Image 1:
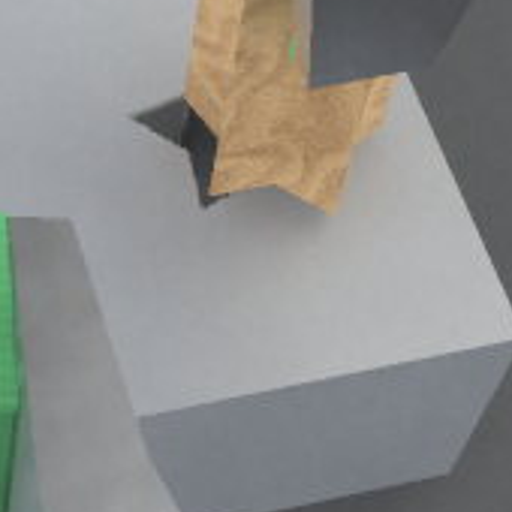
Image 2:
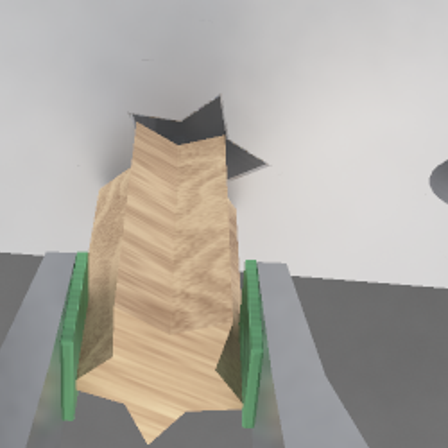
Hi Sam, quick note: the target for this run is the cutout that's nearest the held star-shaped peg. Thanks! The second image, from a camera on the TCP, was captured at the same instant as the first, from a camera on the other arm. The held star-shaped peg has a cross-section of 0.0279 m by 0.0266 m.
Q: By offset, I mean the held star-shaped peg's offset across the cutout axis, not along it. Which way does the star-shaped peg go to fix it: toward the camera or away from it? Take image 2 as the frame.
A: Toward the camera, 5 mm.

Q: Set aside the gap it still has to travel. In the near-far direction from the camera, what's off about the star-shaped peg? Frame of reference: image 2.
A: It's too far from the camera.

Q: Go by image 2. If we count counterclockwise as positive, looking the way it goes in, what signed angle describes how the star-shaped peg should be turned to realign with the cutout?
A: 24°

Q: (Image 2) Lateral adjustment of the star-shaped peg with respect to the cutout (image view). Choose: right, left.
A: Right

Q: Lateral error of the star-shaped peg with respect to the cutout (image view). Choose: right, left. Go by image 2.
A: Left

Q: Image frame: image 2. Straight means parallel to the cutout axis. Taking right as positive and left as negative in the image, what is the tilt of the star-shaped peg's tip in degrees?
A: -3°

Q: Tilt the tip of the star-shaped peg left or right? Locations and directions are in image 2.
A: Right

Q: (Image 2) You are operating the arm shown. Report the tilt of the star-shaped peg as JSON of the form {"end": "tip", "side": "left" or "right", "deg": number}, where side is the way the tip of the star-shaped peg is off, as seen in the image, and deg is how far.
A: {"end": "tip", "side": "left", "deg": 3}
